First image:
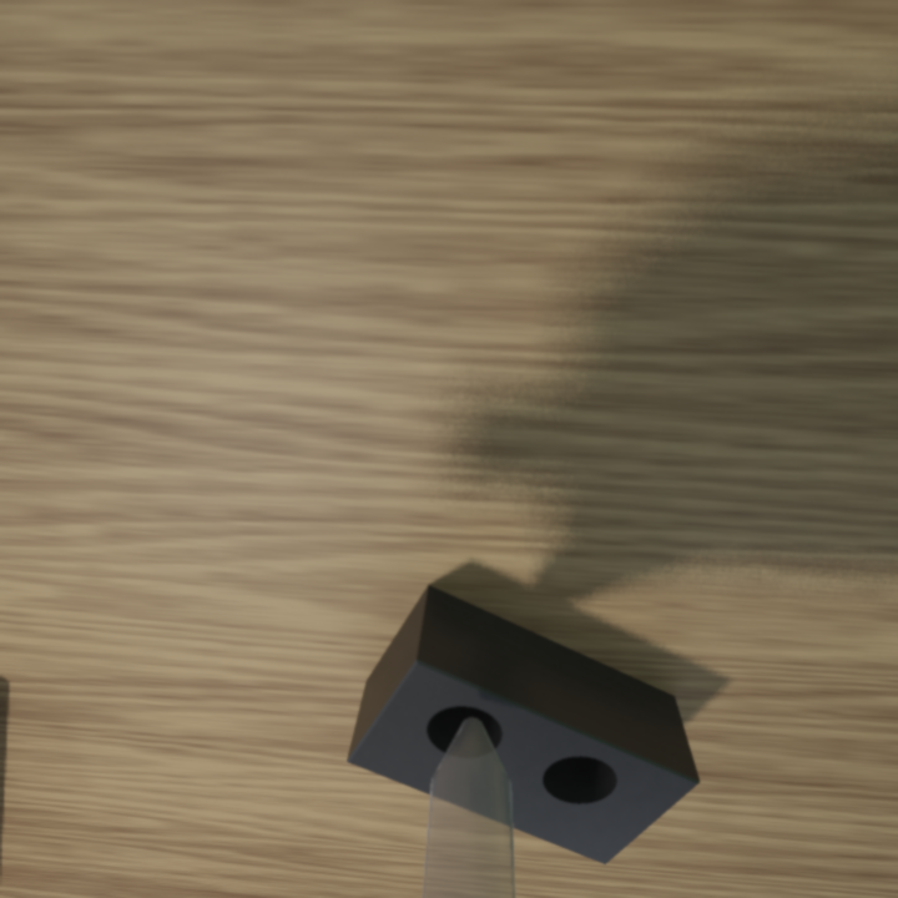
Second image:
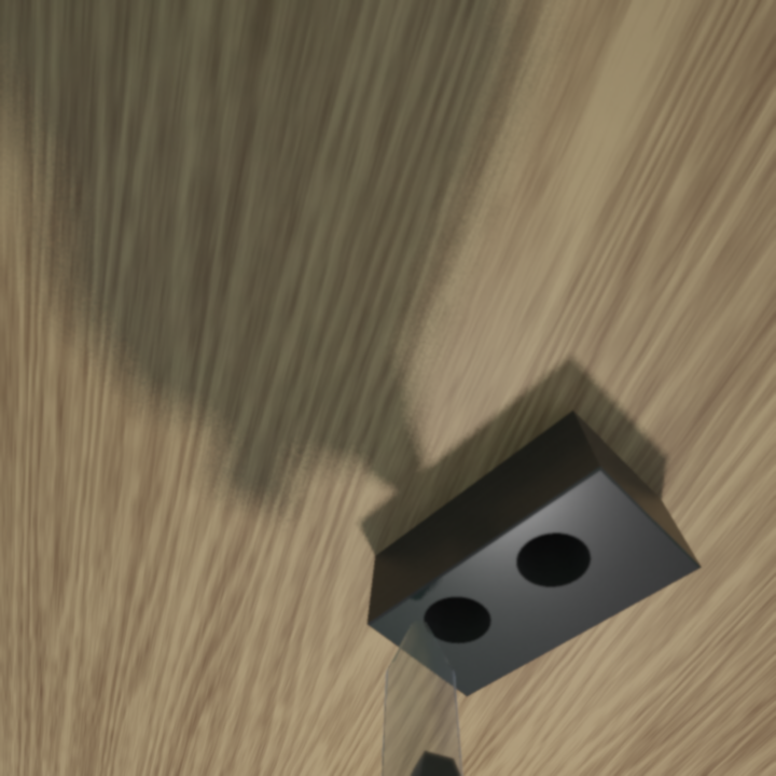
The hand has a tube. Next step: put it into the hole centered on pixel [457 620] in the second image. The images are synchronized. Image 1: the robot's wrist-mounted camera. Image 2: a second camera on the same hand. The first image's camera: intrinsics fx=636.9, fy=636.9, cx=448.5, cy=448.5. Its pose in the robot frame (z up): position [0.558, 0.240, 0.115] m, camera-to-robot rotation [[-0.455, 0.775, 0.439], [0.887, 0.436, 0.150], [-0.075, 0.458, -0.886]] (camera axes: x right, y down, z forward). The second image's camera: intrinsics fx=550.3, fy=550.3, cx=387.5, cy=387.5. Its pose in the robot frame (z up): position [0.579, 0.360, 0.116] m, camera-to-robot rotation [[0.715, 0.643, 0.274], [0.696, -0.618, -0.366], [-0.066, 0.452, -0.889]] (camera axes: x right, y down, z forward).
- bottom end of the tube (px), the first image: (472, 724)
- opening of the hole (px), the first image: (464, 732)
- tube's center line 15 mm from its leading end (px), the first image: (470, 797)
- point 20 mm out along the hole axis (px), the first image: (458, 825)
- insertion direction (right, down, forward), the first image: [0.07, -0.46, 0.89]
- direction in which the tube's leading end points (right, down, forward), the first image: [0.05, -0.48, 0.88]
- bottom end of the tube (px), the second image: (419, 625)
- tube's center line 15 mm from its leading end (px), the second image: (420, 687)
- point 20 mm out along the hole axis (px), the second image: (461, 701)
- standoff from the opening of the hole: 6 mm
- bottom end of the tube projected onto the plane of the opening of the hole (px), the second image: (419, 604)
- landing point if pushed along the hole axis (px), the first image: (473, 699)
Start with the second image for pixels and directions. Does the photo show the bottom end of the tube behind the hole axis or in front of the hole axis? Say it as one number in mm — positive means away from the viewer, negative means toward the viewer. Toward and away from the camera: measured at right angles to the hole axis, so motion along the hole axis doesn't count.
-5
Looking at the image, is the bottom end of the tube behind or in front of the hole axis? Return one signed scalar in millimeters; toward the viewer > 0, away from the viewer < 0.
5
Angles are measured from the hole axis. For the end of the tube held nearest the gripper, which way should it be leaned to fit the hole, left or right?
left
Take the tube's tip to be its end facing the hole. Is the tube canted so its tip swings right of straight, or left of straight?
Left
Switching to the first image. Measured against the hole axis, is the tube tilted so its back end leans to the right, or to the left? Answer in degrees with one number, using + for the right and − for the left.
1
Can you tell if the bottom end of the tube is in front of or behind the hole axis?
in front
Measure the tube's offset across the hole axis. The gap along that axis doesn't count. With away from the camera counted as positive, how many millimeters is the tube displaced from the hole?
-10 mm
